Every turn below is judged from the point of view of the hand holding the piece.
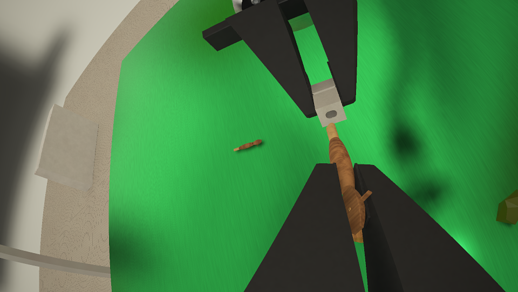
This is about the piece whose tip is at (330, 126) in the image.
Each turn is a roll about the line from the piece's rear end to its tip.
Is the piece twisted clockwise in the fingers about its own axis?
Yes
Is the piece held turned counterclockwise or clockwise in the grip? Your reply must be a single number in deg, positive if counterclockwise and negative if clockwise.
-28.9
